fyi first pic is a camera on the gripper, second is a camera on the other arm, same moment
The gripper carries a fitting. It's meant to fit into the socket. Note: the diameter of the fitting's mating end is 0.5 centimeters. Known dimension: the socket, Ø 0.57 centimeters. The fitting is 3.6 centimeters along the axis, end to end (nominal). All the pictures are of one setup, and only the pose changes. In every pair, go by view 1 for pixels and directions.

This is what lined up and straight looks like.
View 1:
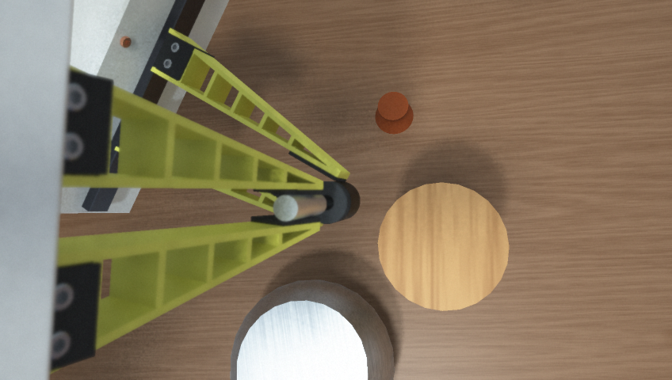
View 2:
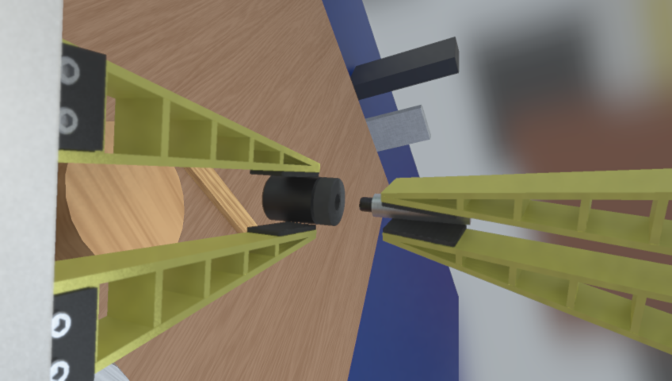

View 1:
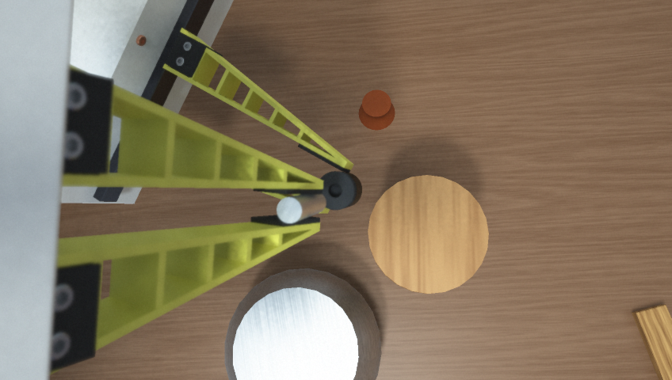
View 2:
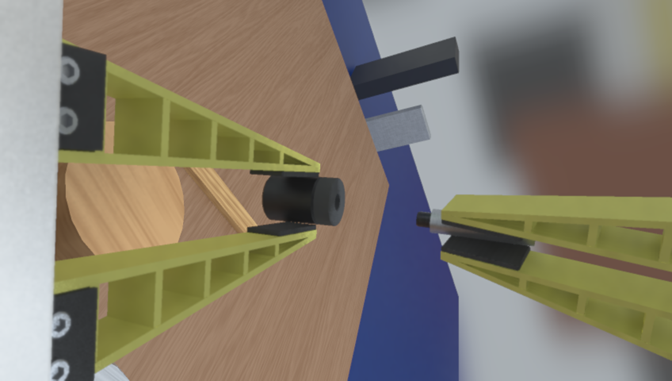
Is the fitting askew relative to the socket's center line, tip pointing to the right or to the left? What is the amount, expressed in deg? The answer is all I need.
1° right
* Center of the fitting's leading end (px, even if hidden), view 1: (318, 201)
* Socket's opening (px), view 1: (335, 190)

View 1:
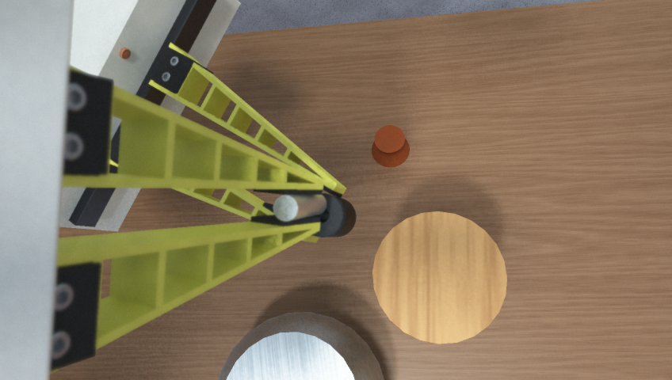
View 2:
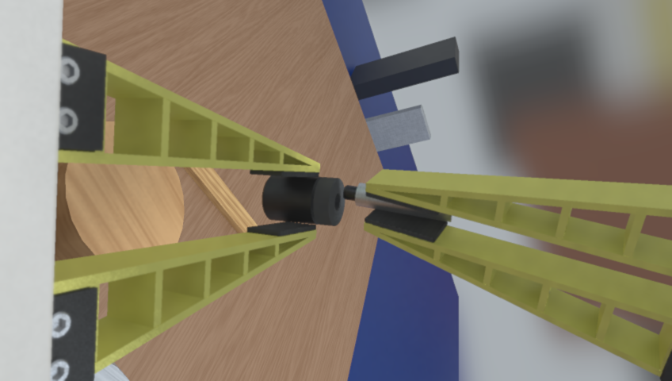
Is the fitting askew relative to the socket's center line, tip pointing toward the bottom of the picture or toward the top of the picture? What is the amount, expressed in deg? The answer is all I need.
6° up
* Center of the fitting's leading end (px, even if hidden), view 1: (320, 203)
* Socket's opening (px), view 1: (321, 215)

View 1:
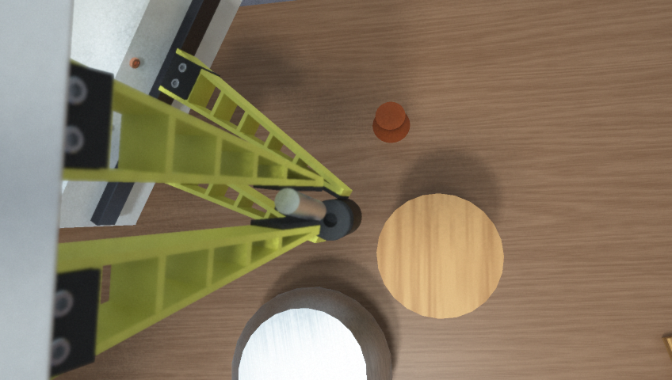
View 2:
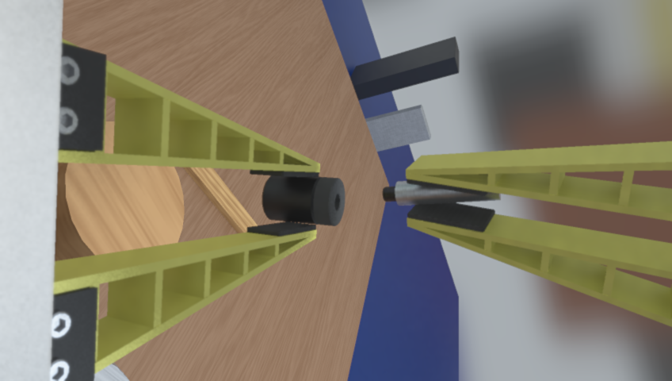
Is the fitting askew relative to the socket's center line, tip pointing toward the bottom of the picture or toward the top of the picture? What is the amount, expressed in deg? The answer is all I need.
8° down
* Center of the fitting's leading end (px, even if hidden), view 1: (319, 211)
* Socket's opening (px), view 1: (330, 220)

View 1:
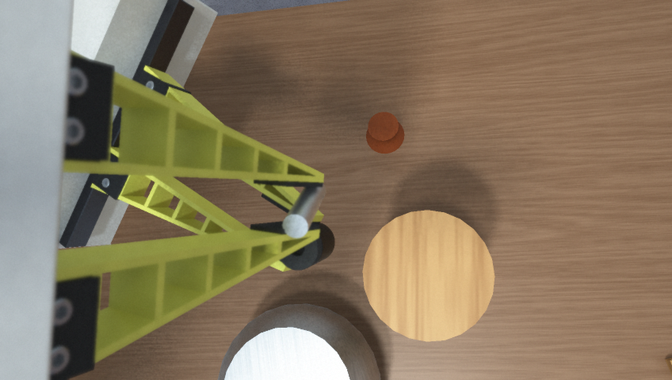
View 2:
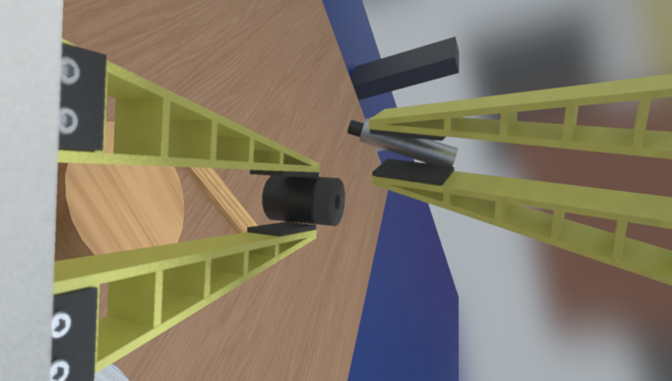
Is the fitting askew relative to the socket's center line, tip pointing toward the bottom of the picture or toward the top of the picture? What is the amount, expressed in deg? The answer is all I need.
20° up
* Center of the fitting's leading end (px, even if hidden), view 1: (317, 185)
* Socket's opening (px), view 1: (296, 248)

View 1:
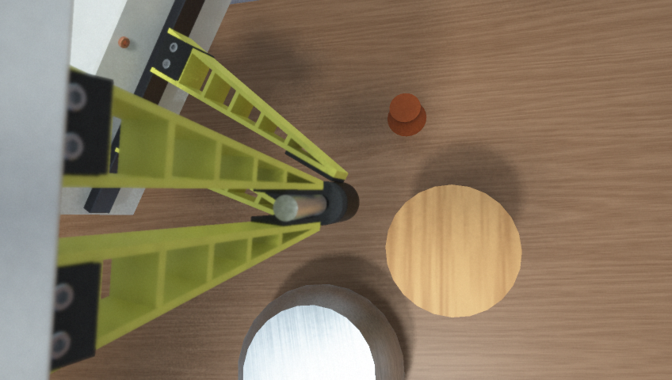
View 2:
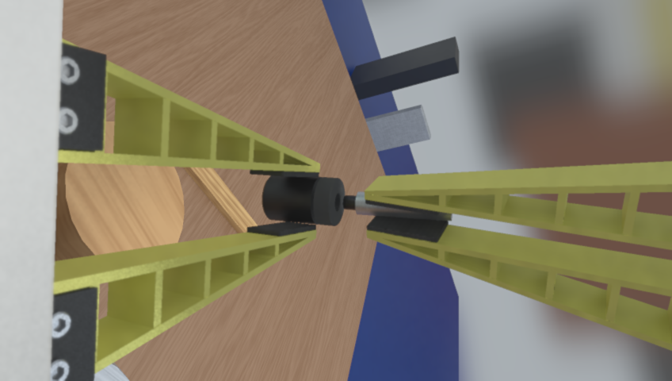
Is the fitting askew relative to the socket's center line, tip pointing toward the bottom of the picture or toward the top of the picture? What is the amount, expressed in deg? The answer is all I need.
1° up
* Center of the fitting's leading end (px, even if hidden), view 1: (320, 203)
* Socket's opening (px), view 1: (321, 203)
